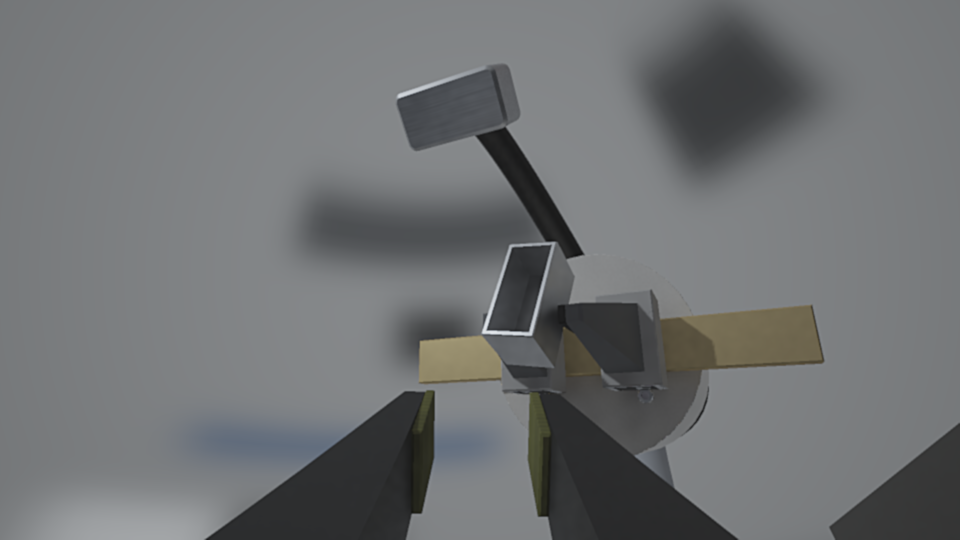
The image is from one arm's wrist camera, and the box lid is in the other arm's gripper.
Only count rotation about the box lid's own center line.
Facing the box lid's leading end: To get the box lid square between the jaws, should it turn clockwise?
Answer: No
